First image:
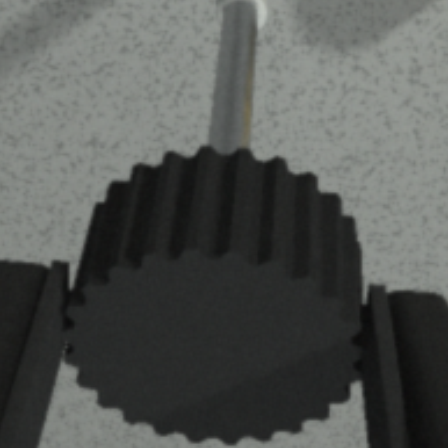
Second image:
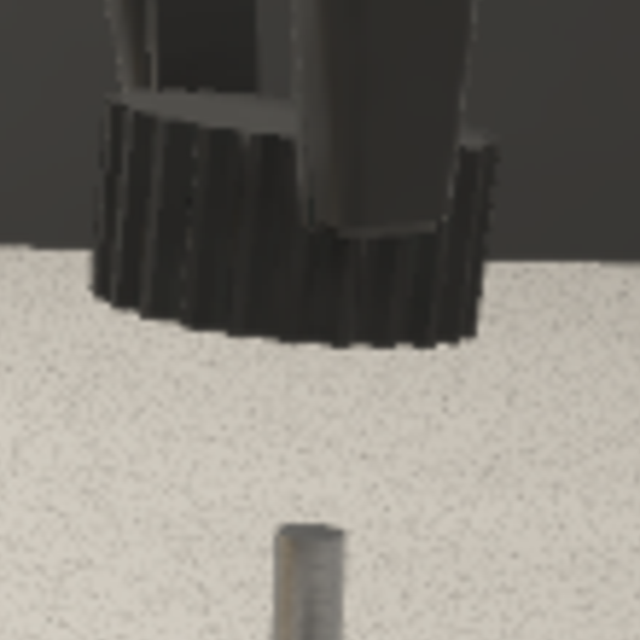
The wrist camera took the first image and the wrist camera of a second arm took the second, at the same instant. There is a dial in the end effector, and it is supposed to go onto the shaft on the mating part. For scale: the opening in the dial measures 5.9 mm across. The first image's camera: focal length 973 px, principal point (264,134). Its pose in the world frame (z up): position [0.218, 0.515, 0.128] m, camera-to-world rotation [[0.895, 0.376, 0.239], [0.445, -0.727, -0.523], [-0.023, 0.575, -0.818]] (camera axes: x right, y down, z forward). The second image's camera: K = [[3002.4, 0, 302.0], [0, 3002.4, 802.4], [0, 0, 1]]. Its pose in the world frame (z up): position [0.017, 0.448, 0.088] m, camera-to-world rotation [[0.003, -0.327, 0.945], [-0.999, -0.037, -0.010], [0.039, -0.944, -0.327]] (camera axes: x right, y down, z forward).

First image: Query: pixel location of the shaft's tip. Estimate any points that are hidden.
(226,173)

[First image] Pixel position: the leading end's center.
(224,250)

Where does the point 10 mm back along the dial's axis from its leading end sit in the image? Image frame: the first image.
(216,322)

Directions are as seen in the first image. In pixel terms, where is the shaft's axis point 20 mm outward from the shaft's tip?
(216,286)

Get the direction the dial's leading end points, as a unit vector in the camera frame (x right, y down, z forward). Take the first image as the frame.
[0.05, -0.63, 0.78]

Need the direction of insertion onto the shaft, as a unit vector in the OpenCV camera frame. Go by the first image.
[0.02, -0.57, 0.82]

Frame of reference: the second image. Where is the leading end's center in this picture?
(283,310)

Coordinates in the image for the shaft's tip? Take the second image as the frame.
(311,531)

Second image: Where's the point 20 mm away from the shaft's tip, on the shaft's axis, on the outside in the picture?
(321,273)

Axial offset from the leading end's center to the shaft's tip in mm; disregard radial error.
17.2 mm

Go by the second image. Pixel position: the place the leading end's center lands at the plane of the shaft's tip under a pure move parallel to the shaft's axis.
(275,531)

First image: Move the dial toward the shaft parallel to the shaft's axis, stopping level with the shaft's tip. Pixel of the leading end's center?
(232,156)

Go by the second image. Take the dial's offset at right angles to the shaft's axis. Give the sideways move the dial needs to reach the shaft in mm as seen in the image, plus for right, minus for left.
+2.8 mm

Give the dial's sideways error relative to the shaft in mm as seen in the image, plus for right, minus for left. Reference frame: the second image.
-2.8 mm

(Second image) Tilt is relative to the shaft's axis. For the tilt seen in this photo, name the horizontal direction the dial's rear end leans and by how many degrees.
Right, 4°

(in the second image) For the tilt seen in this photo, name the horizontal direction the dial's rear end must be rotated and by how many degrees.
Left, 4°

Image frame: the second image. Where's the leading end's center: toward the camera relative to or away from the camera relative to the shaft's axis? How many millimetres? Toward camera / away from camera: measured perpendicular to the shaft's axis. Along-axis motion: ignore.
0.5 mm toward
